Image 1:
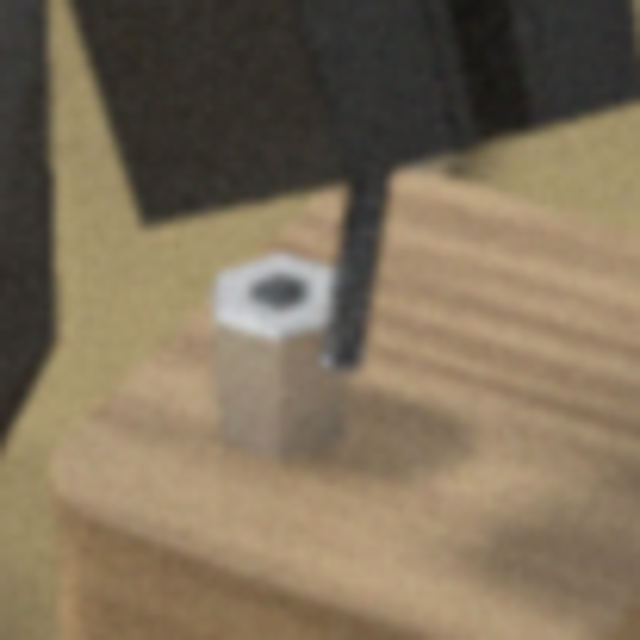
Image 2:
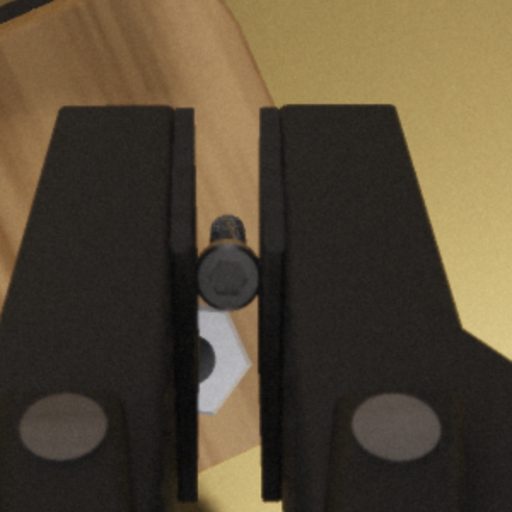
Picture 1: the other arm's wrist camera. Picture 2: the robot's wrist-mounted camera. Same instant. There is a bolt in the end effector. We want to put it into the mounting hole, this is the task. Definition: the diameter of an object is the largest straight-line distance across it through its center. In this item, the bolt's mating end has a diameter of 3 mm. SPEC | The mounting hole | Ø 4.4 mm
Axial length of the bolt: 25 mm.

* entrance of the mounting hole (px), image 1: (281, 291)
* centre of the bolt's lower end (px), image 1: (341, 364)
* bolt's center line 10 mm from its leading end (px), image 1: (361, 232)
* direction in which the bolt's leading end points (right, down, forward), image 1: [-0.07, 0.75, 0.65]
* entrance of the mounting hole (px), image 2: (189, 360)
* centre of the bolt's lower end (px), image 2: (227, 231)
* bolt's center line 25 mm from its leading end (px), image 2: (228, 277)
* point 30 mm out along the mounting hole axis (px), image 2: (233, 468)
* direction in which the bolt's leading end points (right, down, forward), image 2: [0.03, 0.00, 1.00]
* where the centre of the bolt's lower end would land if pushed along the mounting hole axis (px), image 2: (225, 228)
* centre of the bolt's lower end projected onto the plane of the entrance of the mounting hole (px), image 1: (341, 380)
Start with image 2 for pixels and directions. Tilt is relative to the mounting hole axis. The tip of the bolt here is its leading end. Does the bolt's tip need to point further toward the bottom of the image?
No
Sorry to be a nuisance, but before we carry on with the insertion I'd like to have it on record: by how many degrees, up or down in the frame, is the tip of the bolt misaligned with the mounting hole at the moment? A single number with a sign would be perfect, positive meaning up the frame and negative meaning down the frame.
-2°
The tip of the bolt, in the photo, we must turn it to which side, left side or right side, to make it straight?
left
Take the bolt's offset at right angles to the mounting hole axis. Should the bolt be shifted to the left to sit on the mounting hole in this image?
Yes
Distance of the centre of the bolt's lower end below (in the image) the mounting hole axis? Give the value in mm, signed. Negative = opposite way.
-11.0
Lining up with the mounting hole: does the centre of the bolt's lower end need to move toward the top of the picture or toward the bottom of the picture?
down
